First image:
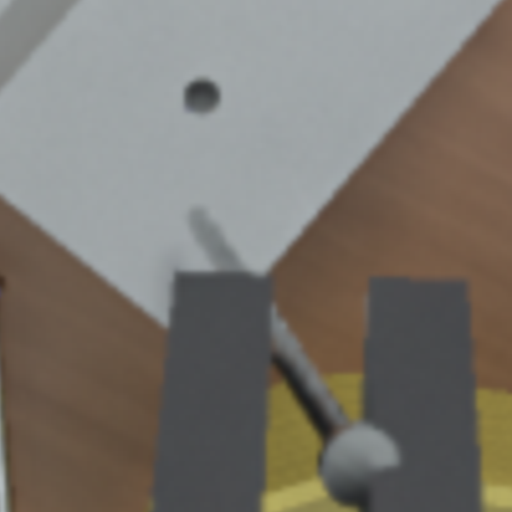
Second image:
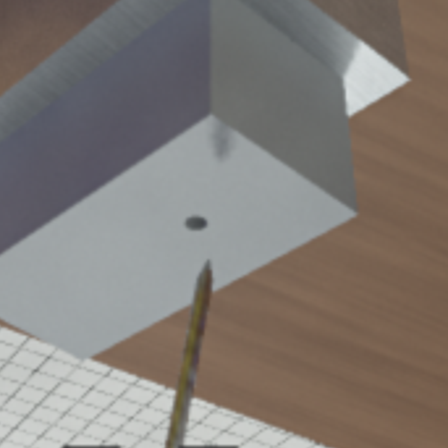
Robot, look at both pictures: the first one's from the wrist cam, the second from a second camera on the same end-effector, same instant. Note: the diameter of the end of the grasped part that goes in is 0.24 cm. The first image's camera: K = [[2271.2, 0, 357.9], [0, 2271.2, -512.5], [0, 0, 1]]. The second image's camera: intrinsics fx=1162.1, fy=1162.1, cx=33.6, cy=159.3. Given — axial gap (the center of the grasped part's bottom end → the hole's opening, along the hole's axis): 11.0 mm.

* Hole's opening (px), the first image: (201, 97)
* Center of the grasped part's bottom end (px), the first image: (191, 208)
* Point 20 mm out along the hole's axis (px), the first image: (213, 176)
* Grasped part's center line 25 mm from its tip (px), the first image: (253, 303)
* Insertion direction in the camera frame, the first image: [-0.12, -0.07, 0.99]
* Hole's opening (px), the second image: (196, 223)
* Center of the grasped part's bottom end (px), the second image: (208, 259)
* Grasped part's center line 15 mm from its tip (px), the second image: (191, 353)
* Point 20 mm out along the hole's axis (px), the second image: (194, 336)
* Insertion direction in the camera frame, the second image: [0.10, -0.76, 0.65]
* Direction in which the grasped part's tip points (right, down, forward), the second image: [0.24, -0.79, 0.56]
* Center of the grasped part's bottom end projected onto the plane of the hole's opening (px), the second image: (209, 198)
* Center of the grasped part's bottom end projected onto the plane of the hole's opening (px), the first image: (185, 162)

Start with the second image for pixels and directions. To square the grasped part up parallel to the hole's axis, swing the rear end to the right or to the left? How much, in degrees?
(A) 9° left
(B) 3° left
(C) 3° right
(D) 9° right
D

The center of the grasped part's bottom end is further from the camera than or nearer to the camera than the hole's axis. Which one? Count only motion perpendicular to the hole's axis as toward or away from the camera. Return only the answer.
Nearer

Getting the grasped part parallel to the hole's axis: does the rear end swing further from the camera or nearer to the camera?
Nearer

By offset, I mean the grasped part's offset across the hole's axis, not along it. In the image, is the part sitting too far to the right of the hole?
Yes

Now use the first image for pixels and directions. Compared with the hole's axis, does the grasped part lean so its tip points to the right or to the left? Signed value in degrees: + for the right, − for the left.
-9

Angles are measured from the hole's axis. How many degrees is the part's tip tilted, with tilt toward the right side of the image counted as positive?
-9°
